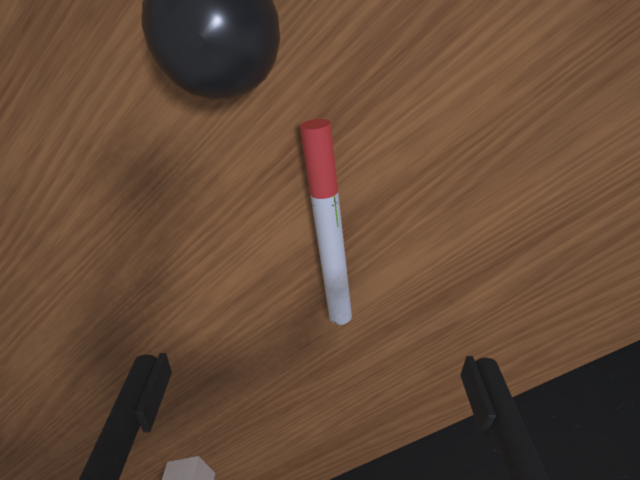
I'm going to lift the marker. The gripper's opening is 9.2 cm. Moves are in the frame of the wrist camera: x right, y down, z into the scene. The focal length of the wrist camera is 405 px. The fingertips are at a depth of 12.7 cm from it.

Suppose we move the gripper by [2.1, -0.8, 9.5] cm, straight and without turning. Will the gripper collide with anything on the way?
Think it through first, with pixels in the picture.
Path of the gripper's tip: [316, 363] to [355, 295]
Height above the table: 13.3 cm to 5.0 cm
Nothing is in the way.
Answer: No
